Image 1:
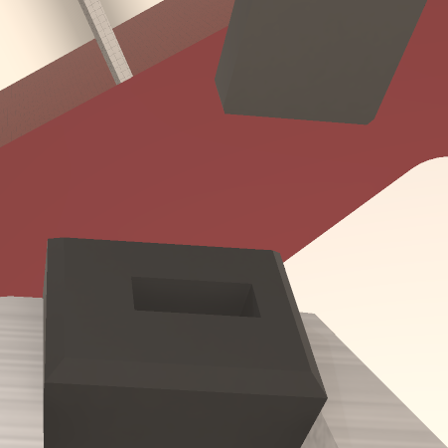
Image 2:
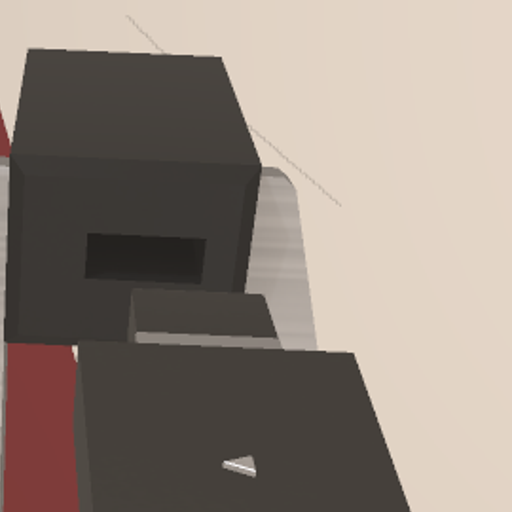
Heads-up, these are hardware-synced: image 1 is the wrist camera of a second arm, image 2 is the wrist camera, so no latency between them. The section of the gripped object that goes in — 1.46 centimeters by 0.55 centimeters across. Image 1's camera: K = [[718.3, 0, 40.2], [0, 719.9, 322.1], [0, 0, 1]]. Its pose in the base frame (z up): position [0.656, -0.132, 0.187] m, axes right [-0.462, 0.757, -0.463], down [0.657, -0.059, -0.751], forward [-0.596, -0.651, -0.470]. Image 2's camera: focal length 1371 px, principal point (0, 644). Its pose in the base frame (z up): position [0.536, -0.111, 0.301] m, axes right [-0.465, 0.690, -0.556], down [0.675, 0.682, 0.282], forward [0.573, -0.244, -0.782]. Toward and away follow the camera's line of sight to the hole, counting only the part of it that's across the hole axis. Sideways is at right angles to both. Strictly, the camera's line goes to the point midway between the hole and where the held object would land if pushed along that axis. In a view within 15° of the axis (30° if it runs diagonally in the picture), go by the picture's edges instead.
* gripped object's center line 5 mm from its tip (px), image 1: (307, 56)
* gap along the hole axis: 24 mm
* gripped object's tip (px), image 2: (194, 313)
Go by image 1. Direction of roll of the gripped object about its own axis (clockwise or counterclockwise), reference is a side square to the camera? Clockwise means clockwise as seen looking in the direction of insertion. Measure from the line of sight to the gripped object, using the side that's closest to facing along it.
counterclockwise
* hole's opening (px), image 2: (144, 258)
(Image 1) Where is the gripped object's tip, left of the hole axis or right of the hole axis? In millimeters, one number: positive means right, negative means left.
4
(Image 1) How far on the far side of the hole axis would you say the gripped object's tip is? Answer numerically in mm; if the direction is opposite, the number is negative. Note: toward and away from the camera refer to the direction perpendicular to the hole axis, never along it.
4
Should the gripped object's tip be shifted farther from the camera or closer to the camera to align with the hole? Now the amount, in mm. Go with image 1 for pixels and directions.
closer, 4 mm
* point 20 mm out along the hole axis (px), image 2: (150, 317)
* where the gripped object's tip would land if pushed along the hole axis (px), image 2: (182, 243)
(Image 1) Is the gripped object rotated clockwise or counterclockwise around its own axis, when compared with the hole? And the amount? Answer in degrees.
0 degrees
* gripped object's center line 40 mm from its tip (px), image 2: (229, 481)
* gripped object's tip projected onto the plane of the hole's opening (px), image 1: (229, 286)
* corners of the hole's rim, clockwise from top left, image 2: (87, 233), (206, 238), (201, 284), (84, 278)
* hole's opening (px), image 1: (194, 296)
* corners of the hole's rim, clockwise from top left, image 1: (131, 276), (251, 283), (261, 317), (134, 310)
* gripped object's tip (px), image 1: (289, 105)
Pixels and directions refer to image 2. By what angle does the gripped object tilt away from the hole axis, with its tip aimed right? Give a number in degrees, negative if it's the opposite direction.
-1
